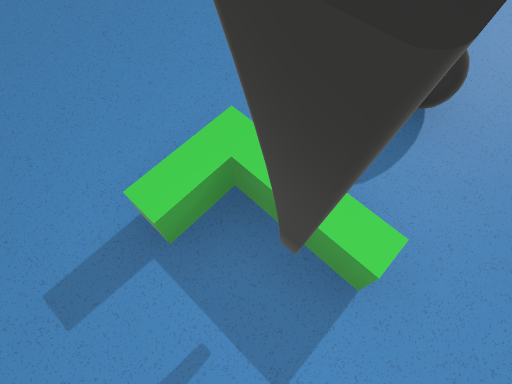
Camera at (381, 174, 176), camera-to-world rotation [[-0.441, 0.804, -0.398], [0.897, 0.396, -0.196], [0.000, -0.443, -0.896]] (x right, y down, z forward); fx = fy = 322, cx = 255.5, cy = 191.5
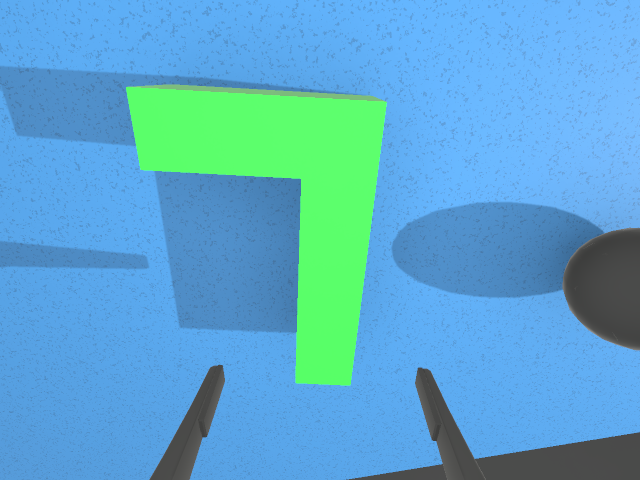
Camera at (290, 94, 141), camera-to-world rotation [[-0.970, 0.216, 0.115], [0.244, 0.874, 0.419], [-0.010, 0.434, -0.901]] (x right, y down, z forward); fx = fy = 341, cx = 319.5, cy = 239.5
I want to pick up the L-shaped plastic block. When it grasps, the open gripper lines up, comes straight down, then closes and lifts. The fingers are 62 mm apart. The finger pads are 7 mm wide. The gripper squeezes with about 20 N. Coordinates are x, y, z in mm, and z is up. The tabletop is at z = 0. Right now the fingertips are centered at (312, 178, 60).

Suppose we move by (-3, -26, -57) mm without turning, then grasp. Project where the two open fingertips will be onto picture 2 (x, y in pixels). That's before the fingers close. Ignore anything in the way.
(243, 226) and (384, 228)

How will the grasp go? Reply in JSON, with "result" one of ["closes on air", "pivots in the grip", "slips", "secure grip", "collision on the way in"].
{"result": "secure grip"}
